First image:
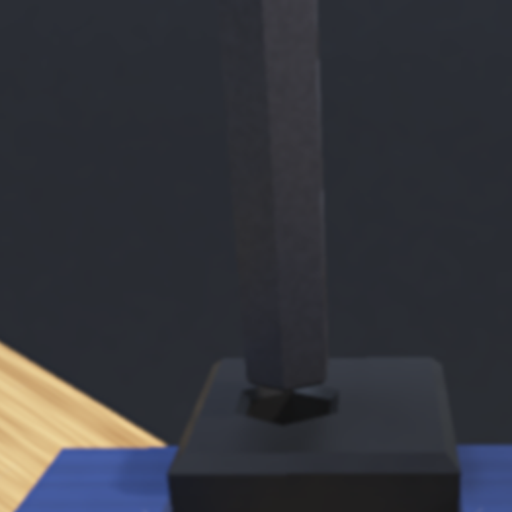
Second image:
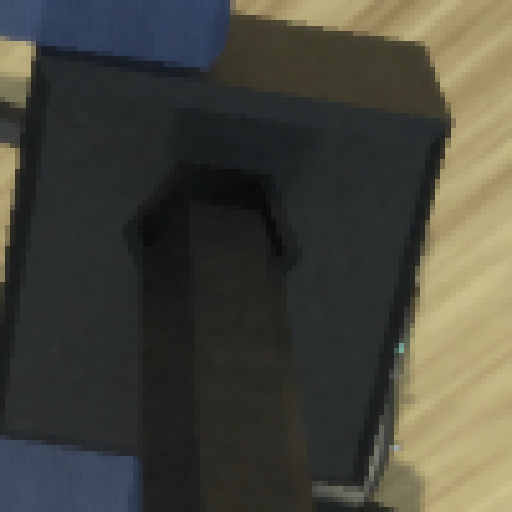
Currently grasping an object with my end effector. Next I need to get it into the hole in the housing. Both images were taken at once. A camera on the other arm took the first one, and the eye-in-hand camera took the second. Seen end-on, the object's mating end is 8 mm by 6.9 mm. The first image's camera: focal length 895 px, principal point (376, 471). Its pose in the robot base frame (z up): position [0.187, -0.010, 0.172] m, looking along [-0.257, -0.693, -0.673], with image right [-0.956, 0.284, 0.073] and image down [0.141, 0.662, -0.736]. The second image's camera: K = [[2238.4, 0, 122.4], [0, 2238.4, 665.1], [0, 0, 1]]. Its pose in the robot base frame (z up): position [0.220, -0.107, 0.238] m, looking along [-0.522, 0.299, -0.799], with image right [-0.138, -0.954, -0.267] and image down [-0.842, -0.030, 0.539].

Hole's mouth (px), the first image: (288, 401)
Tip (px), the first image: (288, 377)
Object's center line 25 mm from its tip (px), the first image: (272, 69)
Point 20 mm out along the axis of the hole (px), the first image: (275, 170)
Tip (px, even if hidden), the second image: (212, 261)
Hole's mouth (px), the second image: (212, 243)
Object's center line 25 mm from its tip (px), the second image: (225, 462)
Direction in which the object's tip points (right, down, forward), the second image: [0.01, -0.53, 0.85]
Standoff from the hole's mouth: 2 mm
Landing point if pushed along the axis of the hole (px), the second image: (211, 246)
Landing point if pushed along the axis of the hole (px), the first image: (290, 401)
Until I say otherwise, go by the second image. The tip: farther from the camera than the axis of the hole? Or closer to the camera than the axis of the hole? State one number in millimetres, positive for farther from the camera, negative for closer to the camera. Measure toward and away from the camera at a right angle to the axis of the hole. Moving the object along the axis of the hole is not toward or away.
0
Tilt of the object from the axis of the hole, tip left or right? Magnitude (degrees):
Right, 0.1°
